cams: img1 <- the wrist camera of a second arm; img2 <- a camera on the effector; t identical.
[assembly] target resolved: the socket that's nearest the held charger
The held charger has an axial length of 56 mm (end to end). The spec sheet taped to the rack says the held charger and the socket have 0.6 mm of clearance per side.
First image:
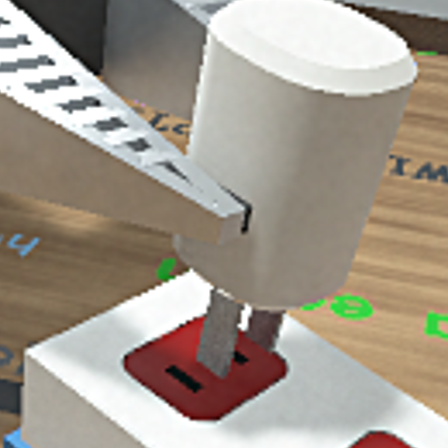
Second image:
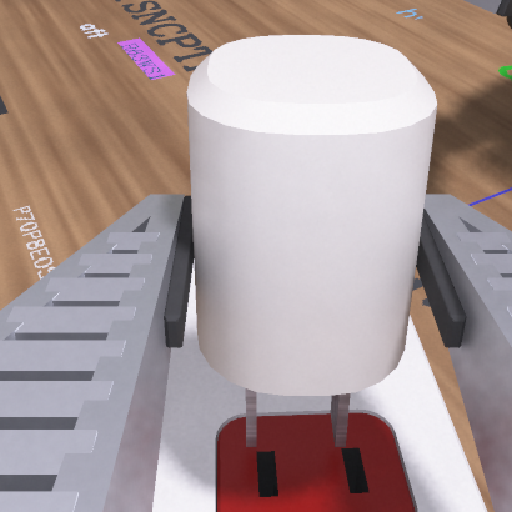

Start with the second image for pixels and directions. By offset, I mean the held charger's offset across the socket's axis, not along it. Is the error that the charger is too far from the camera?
Yes

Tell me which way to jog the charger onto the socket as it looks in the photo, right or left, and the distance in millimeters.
Right, 2.7 millimeters

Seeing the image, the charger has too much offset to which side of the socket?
The left

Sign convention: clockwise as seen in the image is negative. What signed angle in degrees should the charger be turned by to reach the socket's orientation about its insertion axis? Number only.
3
